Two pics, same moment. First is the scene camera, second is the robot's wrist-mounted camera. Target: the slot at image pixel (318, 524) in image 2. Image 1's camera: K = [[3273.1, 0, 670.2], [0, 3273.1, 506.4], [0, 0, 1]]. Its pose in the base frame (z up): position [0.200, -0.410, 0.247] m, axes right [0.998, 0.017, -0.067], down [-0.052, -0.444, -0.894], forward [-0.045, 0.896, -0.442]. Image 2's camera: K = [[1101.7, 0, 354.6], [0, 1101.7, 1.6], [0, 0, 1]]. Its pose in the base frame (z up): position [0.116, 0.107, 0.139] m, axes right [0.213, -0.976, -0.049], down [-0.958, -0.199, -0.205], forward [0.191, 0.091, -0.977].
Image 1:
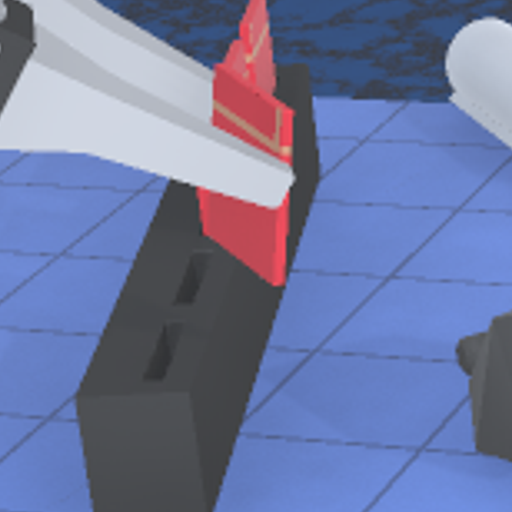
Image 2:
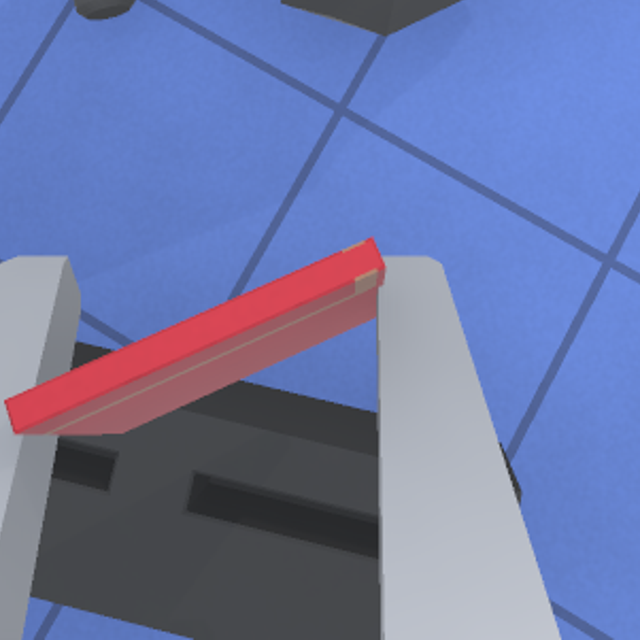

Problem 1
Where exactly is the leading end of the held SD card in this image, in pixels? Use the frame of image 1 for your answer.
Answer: (244, 259)

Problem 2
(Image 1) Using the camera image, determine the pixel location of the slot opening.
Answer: (164, 350)

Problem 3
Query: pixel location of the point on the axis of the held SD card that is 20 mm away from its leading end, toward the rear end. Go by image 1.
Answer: (250, 152)

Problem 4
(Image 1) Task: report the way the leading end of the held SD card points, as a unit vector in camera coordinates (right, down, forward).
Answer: [-0.10, 0.89, 0.45]

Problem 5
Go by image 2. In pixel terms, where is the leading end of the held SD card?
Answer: (247, 363)

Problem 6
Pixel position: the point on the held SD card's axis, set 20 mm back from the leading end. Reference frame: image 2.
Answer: (221, 346)

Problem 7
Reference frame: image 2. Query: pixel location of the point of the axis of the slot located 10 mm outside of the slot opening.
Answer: (308, 554)

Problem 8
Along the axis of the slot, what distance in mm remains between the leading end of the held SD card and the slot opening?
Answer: 12.6 mm

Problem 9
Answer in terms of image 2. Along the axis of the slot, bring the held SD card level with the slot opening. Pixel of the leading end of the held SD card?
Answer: (265, 348)

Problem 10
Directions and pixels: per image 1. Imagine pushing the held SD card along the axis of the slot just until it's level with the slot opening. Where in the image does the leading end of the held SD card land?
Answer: (253, 326)

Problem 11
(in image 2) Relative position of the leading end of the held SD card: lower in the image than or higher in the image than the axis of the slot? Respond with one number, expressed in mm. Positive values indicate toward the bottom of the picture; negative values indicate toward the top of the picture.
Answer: -16.1

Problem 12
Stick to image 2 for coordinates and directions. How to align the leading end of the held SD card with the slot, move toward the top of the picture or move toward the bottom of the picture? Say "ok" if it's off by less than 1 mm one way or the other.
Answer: Down

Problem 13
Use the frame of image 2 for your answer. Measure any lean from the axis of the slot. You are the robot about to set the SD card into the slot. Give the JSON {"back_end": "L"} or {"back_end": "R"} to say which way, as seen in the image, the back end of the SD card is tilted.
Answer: {"back_end": "R"}

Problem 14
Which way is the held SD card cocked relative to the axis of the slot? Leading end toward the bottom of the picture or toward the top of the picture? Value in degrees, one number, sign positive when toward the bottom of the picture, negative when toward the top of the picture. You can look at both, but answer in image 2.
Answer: 9

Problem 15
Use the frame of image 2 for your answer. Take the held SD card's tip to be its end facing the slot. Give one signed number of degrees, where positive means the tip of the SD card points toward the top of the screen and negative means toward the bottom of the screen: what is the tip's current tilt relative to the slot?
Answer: -9

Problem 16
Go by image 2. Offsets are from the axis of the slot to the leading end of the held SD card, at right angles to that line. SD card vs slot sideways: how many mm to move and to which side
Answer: 5.3 mm, right

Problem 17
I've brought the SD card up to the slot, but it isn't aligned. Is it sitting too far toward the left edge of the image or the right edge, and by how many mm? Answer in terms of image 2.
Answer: The left edge, 5.3 mm

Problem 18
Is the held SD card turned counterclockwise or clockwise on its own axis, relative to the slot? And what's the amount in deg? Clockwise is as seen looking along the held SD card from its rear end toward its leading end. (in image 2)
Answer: 36 degrees counterclockwise

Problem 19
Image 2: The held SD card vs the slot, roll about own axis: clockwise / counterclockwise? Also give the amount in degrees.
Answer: 36 degrees counterclockwise

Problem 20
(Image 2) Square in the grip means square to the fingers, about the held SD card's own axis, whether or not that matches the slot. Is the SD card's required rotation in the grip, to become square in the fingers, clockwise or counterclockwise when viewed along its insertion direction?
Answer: Clockwise

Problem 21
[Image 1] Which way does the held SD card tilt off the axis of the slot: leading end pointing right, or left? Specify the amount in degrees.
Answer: 9 degrees left

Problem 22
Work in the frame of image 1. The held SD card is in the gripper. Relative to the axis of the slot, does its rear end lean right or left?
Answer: Right
